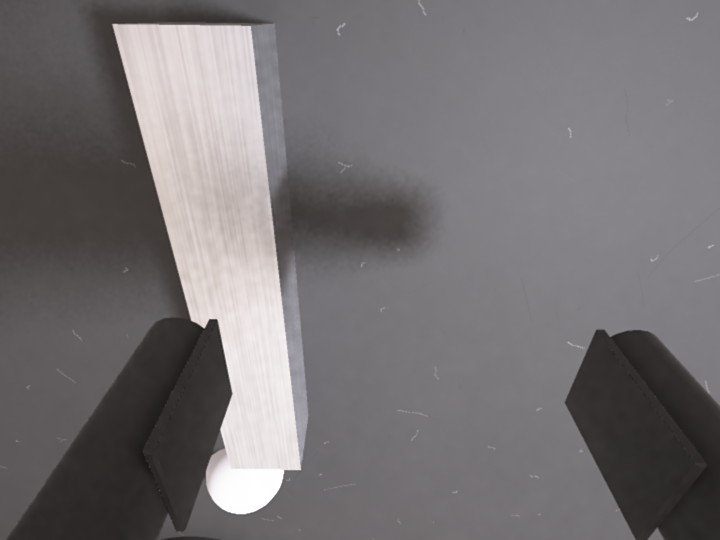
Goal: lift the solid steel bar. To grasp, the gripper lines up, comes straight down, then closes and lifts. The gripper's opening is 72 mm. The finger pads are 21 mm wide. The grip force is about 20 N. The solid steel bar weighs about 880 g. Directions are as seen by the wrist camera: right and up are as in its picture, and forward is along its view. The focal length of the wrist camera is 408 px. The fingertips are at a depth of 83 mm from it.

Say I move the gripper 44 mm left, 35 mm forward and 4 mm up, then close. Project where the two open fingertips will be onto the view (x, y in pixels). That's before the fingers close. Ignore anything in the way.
(113, 318) and (362, 325)

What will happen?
The fingers miss it, and close on air.

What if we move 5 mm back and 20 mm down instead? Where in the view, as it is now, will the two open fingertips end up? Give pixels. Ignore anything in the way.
(217, 469) and (592, 478)

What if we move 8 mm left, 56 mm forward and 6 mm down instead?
(256, 339) and (467, 344)
